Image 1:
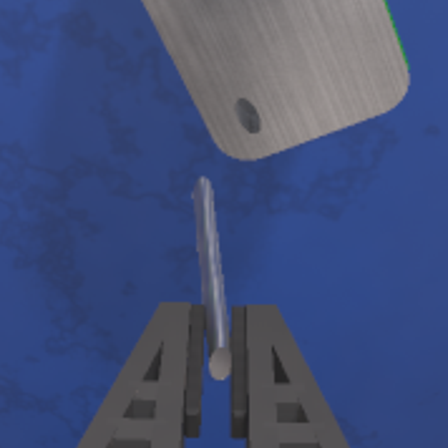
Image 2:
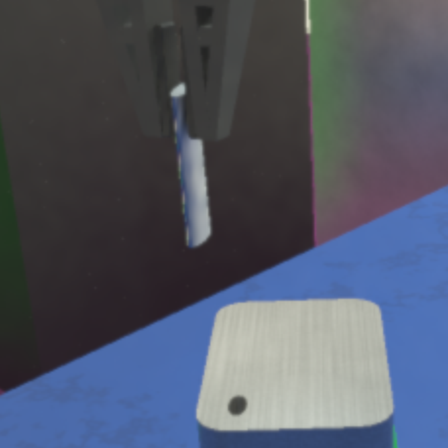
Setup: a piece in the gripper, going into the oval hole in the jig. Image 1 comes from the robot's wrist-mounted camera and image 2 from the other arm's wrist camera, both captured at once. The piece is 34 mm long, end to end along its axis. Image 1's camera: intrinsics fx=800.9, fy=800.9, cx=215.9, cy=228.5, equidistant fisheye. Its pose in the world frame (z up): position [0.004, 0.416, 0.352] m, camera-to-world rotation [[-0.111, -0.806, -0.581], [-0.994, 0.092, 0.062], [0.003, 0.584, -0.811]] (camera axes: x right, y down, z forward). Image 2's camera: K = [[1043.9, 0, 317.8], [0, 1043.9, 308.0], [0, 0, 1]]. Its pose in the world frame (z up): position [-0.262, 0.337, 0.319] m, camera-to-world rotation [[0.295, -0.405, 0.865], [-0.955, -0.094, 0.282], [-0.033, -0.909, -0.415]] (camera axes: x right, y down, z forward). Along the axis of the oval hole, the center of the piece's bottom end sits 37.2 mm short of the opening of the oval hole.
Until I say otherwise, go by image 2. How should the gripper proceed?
Tilt the piece's rear end 11 degrees farther from the camera, pivoting on its tip. Twist it 25 degrees counterclockwise, as seen from its rear end. Move the piece 5.5 mm right and 8.7 mm closer to the camera. Then slide it straight in.

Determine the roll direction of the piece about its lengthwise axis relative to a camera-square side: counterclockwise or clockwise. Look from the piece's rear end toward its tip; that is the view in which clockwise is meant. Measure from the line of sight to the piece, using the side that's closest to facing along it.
clockwise

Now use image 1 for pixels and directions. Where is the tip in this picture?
(202, 194)

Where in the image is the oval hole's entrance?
(248, 116)

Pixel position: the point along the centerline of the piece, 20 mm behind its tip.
(212, 285)

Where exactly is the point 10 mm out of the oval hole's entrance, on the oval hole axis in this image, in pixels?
(250, 139)

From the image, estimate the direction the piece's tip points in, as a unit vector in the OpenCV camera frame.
[-0.09, -0.71, 0.70]

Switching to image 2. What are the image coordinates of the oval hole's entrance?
(237, 405)

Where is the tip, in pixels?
(199, 238)

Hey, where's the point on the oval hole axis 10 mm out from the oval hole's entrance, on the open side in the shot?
(234, 365)

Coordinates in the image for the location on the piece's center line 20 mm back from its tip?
(190, 154)

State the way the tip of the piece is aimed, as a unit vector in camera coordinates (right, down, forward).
[0.02, 0.82, 0.58]

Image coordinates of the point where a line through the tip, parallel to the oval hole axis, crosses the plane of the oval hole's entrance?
(212, 389)

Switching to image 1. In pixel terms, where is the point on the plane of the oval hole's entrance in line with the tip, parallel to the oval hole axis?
(204, 96)

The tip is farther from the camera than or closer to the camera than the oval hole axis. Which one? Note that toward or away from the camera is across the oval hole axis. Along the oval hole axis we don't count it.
closer

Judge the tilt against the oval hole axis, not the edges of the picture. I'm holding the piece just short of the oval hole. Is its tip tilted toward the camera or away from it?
Toward the camera.

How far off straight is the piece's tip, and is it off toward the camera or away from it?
10°, toward the camera
